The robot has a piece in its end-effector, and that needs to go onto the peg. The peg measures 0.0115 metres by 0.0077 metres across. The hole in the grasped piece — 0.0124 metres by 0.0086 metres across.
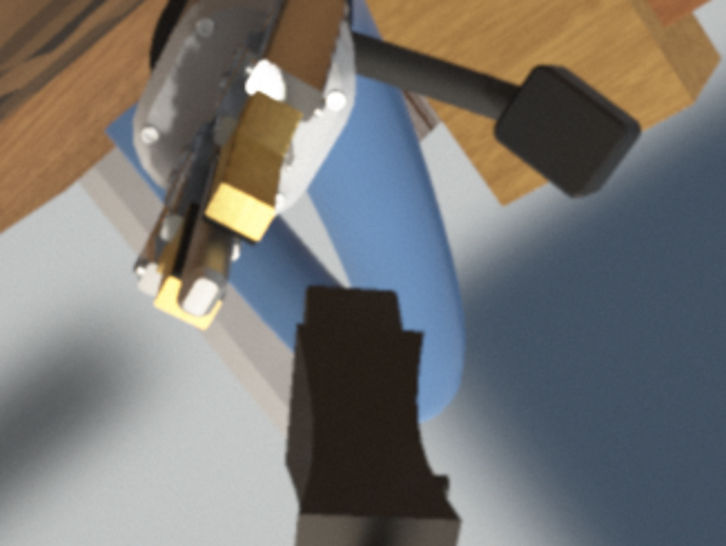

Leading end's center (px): [346, 334]
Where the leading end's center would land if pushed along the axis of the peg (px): [347, 318]
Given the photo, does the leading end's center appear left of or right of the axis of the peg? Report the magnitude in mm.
Right, 28.4 mm
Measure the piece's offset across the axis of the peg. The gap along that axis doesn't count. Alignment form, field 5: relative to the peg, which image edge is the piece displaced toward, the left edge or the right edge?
Right edge
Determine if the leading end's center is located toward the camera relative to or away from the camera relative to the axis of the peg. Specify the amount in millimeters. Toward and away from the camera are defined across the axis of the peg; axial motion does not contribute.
Away, 0.7 mm
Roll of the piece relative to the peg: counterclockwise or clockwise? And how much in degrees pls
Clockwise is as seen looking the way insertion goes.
Counterclockwise, 24.6°
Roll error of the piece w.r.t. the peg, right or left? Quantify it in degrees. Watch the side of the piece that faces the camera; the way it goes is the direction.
Left, 24.6°
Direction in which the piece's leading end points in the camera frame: [-0.08, -0.53, 0.84]
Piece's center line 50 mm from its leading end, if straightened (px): [345, 516]
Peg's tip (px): [200, 297]
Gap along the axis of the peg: 5.9 mm
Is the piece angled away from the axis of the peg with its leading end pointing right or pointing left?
Left
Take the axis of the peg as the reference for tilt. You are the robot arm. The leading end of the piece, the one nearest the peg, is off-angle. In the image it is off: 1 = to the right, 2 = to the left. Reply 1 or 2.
2
